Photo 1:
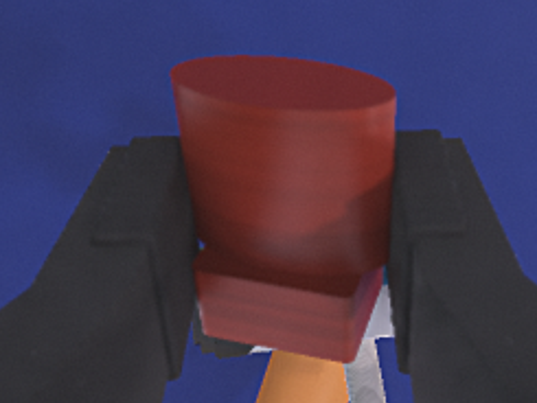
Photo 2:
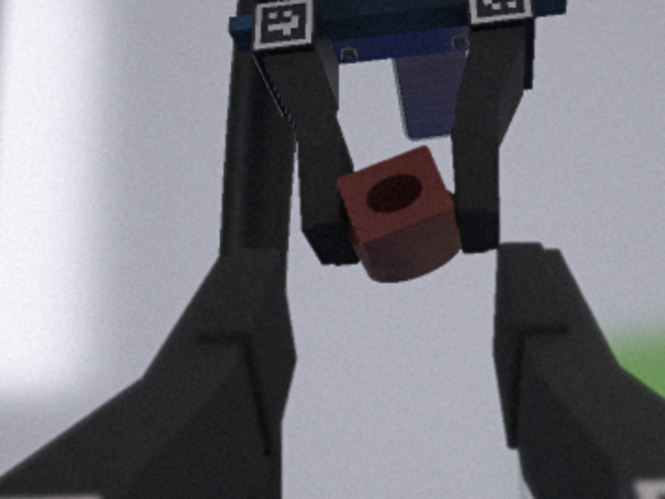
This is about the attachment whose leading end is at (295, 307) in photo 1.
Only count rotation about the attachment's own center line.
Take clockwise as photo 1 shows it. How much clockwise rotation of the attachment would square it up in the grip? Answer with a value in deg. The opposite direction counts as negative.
-17
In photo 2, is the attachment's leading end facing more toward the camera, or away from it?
Toward
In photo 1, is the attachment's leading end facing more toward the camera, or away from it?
Away
